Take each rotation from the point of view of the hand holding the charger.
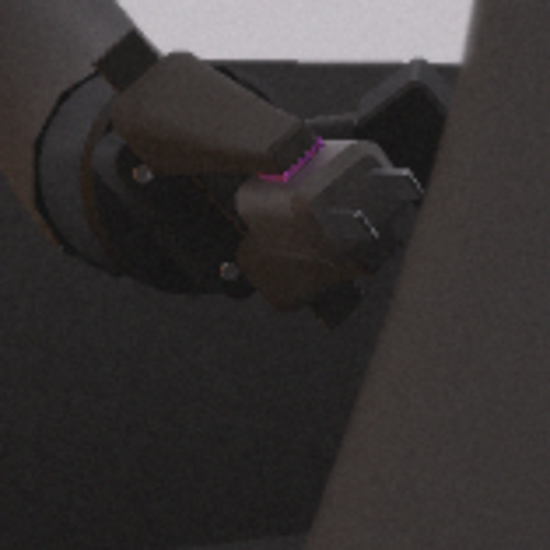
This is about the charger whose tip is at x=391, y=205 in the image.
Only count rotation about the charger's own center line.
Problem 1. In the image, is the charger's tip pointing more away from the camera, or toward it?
toward
